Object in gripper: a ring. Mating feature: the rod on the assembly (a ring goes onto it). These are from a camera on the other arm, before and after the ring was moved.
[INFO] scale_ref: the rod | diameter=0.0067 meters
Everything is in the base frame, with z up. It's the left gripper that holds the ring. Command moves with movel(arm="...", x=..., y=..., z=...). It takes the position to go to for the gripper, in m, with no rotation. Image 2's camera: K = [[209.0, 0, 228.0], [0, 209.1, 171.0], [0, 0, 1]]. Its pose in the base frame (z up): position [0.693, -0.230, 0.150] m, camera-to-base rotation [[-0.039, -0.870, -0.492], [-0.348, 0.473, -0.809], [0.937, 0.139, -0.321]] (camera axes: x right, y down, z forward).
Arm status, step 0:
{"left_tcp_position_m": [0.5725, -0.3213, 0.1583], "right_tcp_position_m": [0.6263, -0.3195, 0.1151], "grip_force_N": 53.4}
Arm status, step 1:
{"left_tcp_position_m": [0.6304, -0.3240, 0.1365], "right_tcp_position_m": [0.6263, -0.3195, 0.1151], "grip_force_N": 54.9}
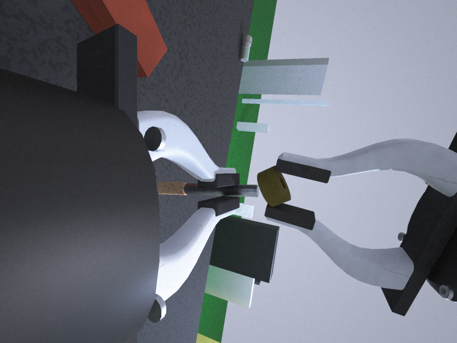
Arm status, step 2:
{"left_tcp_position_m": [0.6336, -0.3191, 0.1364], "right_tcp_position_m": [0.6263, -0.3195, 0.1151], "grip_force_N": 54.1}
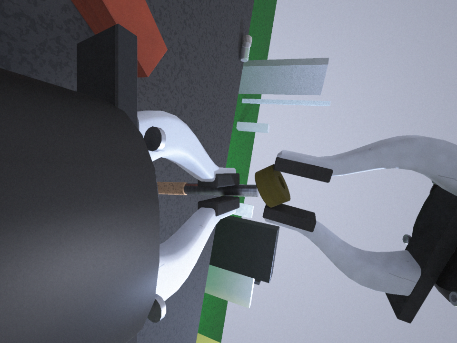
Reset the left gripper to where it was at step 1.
movel(arm="left", x=0.6304, y=-0.3240, z=0.1365)
